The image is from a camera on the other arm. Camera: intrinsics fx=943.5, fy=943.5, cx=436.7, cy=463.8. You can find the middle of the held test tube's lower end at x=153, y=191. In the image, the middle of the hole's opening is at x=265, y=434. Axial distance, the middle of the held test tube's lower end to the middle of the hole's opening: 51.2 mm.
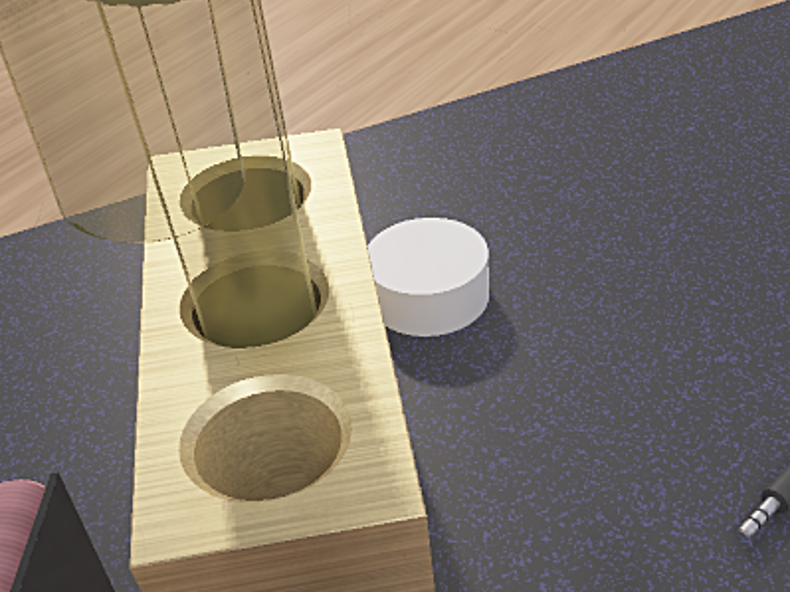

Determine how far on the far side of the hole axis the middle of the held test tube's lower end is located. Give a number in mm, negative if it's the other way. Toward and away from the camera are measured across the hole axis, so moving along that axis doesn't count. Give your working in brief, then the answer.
Leading end at x=153, y=191, hole at x=265, y=434
Gap along the axis ≈ 51.2 mm
Pushed straight in, it lands at x=242, y=461
Its miss has a component of 19.4 px toward the camera
Scale that way ≈ 4.33 px/mm
Offset = 19.4 / 4.33 = 4.5 mm
Answer: -4.5
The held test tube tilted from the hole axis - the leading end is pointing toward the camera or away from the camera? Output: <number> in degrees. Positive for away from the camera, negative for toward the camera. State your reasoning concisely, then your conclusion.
Leading end at x=153, y=191
20 mm back along its center line: x=109, y=31
If it were straight, that would be at x=100, y=29
The difference has a component of 4.0 px toward the camera
At about 3.95 px/mm, that's 4.0 / 3.95 = 1.0 mm
Its back end leans asin(1.0 / 20) = 3° that way, so its leading end points away from the camera
Answer: 3
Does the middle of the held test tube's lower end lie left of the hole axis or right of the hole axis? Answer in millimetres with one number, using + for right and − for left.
-4.9
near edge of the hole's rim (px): x=283, y=488
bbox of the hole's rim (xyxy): [191, 382, 340, 492]
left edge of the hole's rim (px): x=191, y=456
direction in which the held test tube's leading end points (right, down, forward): [0.00, 0.63, 0.78]
